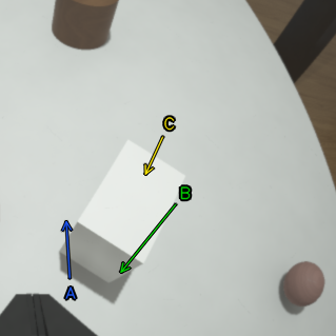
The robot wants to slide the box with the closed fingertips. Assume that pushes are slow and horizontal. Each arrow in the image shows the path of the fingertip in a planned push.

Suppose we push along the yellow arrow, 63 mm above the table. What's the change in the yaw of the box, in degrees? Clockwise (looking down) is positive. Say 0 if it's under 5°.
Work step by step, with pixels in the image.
The push goes from (162, 136) to (145, 174).
In the image, it goes mostly down.
The center of mass is at (119, 216). Projected to the push's height, it's at (130, 203).
The push's line passes through the center of mass.
Pushing down, through the center of mass, slides it with almost no turn.
Answer: 0
